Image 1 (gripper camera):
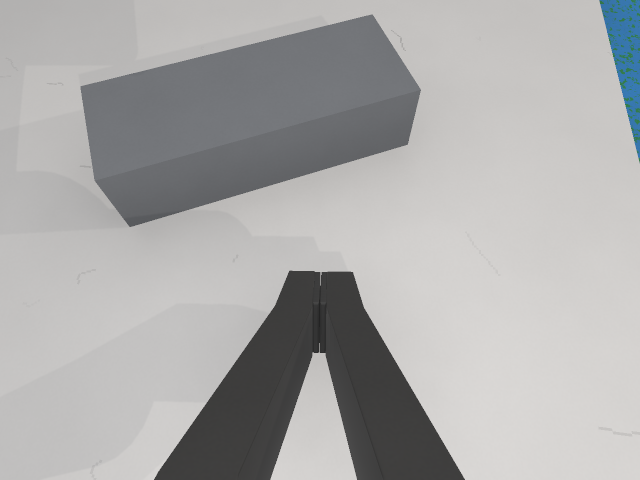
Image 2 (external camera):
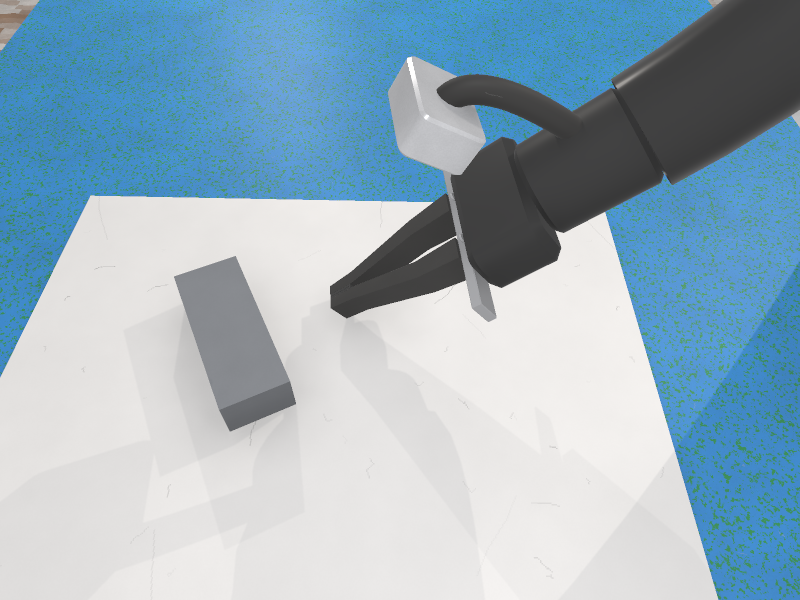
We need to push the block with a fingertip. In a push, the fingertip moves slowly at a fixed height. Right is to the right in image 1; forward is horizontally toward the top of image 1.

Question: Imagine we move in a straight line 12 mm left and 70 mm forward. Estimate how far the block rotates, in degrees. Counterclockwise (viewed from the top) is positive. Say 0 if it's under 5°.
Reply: 14

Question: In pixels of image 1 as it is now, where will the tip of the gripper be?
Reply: (287, 118)

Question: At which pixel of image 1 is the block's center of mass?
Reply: (254, 117)
